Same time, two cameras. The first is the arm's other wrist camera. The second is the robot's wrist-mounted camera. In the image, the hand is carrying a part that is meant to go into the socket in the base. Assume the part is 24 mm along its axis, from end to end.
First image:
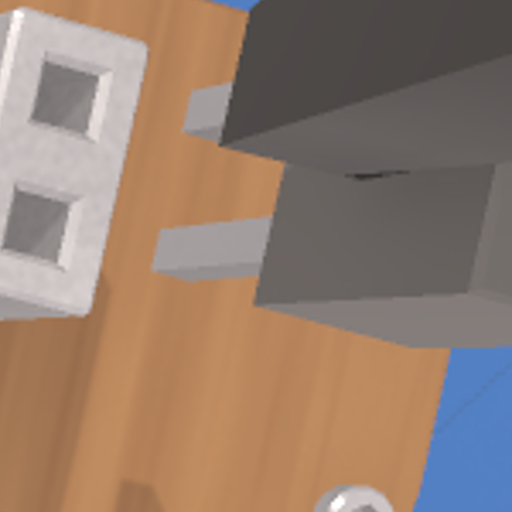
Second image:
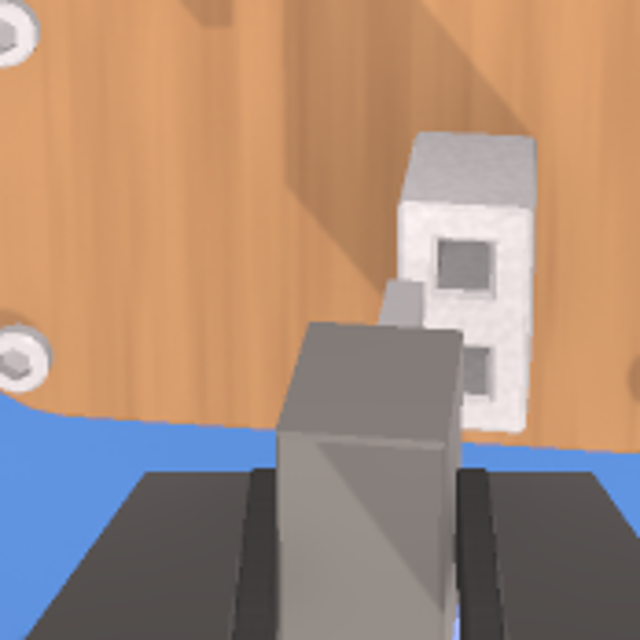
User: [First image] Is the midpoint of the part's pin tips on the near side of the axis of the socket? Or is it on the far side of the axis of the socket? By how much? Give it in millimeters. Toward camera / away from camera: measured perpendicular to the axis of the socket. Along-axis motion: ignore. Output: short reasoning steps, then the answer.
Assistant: The first image: tip at [190, 186], socket at [56, 161]
The second image: tip at [405, 353], socket at [462, 321]
Let g be the gap along the axis, d the offset away from the first image's camera, and s the offset downward in the first image
s ≈ 2.7 mm
In the first image it looks 6.2 mm out along the axis: 0.59 g + 0.8 d - 0.02 s = 6.2
In the second image it looks -3.3 mm across the axis (right is positive): -0.87 d - 0.5 s = -3.3
Solving: g = 7.6 mm, d = 2.2 mm
Answer: Far side, 2.2 mm
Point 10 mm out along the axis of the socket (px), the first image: [179, 138]
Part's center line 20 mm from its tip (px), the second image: [368, 540]
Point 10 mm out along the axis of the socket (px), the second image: [450, 399]
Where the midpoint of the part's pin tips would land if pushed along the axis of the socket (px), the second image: [416, 297]
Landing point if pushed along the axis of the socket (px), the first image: [97, 200]
